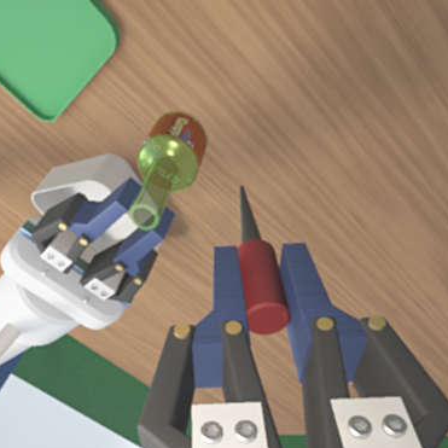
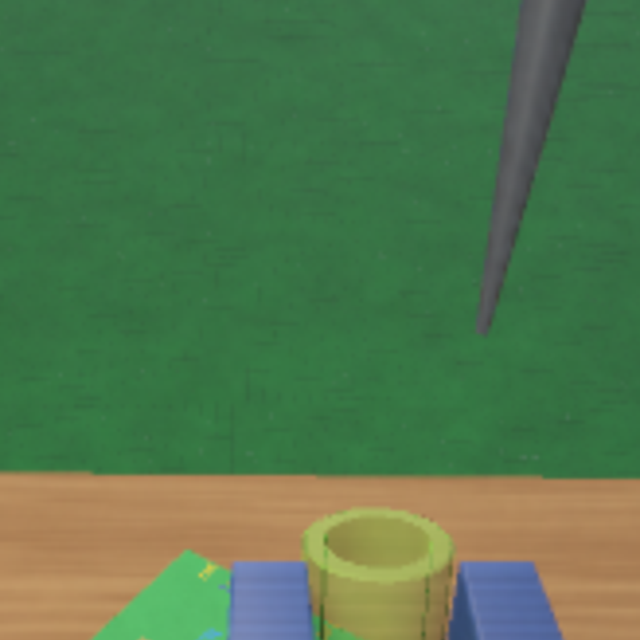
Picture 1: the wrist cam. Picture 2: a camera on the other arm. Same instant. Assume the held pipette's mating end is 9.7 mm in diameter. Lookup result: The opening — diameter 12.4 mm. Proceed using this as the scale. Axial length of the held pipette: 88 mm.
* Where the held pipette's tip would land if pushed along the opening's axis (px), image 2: (478, 360)
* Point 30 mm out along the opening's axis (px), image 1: (128, 251)
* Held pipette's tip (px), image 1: (241, 187)
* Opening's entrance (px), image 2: (378, 541)
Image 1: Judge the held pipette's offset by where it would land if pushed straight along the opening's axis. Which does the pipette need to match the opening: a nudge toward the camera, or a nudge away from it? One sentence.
It needs a nudge away from the camera.
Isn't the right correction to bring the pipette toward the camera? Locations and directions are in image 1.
No
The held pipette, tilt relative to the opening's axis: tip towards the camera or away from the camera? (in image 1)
Away
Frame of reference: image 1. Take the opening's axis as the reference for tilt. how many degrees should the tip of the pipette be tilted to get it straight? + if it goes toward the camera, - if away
+4°
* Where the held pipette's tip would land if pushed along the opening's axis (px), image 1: (242, 182)
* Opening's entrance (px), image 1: (143, 217)
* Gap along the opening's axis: 4.1 mm
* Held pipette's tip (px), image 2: (481, 333)
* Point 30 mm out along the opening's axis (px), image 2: (396, 282)
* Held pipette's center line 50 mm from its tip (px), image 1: (253, 251)
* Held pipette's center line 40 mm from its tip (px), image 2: (546, 31)
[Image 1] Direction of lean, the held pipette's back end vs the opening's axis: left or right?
Right
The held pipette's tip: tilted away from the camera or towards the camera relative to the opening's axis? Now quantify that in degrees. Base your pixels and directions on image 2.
Towards, 9 deg
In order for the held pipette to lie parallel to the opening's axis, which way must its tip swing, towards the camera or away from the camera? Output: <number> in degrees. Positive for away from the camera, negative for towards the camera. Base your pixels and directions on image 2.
+9
